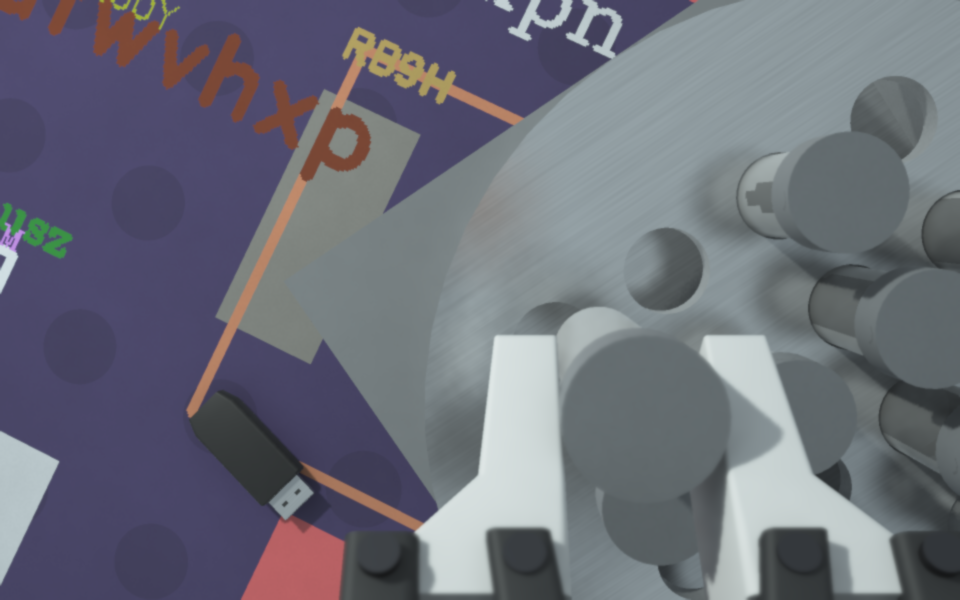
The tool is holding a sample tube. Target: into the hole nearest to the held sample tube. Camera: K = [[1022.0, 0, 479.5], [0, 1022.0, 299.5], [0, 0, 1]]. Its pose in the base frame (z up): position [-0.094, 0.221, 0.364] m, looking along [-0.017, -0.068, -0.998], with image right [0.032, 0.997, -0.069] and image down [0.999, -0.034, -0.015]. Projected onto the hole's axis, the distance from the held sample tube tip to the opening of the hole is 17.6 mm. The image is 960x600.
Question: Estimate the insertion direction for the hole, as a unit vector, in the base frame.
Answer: [-0.10, -0.07, -0.99]
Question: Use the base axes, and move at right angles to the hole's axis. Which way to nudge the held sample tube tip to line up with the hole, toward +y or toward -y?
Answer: -y
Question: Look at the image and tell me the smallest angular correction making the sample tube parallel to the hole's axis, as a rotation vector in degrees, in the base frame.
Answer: [-2, 1, 0]
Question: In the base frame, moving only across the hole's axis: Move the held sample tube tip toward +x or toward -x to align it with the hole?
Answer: +x
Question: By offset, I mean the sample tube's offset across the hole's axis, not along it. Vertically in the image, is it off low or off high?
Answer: High
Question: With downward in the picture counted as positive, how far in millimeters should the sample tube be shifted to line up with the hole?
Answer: +1 mm
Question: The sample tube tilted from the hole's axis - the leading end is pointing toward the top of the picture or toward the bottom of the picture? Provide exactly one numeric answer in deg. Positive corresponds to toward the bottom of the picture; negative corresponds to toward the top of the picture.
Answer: 1
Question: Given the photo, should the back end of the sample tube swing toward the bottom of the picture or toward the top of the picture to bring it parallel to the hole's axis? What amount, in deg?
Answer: down, 1 degree
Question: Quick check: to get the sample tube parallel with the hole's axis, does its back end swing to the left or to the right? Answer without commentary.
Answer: right
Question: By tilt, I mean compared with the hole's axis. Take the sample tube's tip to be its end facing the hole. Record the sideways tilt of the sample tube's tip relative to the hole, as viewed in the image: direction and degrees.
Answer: Right, 2°
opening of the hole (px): (555, 344)
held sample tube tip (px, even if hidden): (598, 351)
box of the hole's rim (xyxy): [512, 302, 598, 387]
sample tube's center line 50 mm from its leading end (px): (630, 396)
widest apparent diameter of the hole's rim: 86 px
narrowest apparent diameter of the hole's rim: 84 px
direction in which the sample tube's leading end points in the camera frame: [0.03, -0.07, 1.00]
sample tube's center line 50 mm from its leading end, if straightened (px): (643, 405)
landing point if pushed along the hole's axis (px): (587, 338)
